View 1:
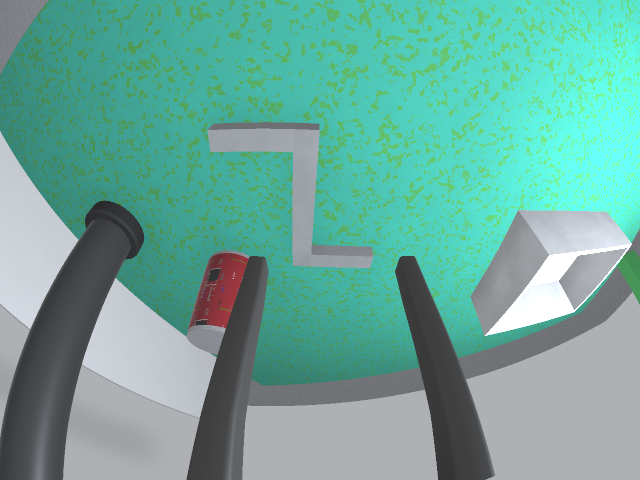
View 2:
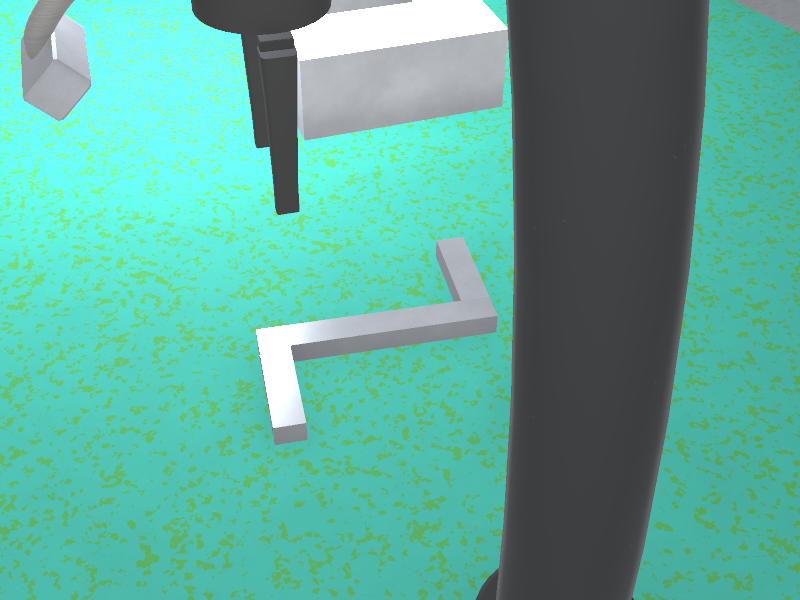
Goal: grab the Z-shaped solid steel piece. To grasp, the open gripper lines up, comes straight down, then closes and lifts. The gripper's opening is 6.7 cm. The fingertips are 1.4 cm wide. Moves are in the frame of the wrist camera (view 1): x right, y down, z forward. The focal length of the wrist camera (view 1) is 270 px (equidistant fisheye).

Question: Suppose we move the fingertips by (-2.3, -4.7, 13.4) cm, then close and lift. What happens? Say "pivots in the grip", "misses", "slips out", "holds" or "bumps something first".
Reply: holds

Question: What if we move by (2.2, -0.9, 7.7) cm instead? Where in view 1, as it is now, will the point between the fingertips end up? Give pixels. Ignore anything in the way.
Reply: (356, 244)

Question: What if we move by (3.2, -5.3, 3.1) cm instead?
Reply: (380, 177)

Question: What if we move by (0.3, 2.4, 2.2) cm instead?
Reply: (337, 301)

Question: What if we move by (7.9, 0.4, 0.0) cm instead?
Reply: (471, 270)

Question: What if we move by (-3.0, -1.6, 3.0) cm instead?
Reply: (283, 234)

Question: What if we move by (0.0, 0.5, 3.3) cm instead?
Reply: (330, 268)

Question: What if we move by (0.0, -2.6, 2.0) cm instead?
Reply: (331, 217)

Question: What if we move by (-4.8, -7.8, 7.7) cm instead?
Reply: (270, 160)
